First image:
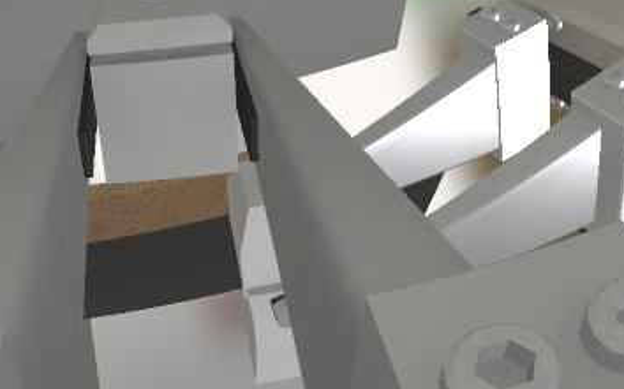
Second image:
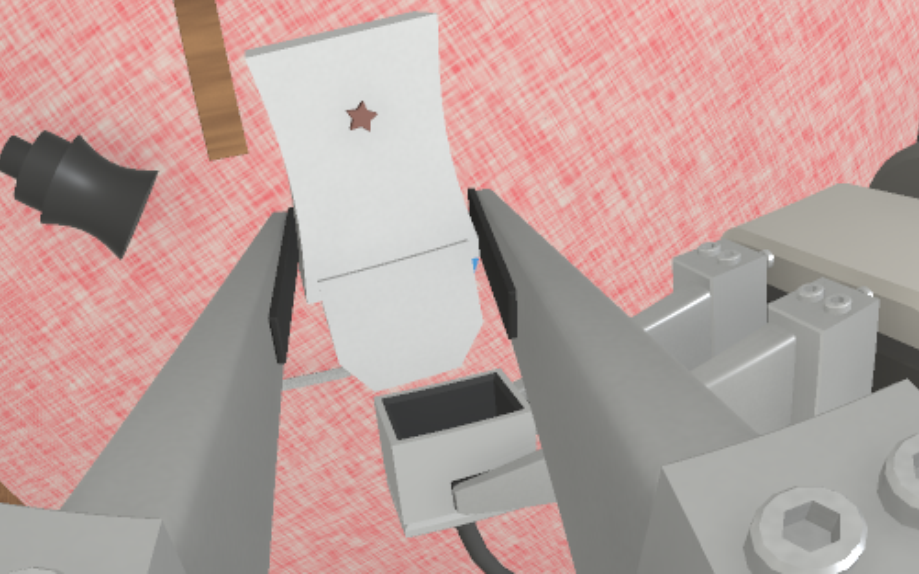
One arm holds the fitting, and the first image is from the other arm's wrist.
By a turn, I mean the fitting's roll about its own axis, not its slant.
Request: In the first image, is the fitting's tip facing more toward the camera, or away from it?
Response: Toward
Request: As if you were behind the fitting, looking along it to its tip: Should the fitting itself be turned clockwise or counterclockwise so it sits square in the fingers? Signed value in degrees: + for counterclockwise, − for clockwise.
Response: -10
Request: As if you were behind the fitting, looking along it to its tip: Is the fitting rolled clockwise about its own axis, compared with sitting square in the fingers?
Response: No
